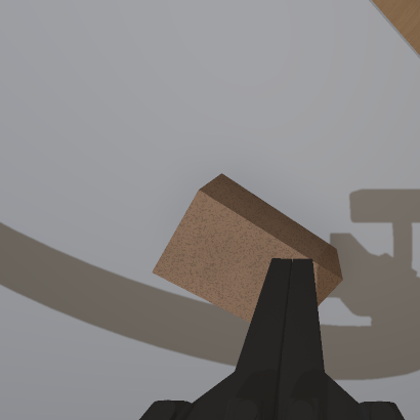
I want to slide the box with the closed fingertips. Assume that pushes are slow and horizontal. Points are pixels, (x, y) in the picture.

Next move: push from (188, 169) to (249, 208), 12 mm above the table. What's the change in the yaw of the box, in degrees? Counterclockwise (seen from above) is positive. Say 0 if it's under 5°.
-22
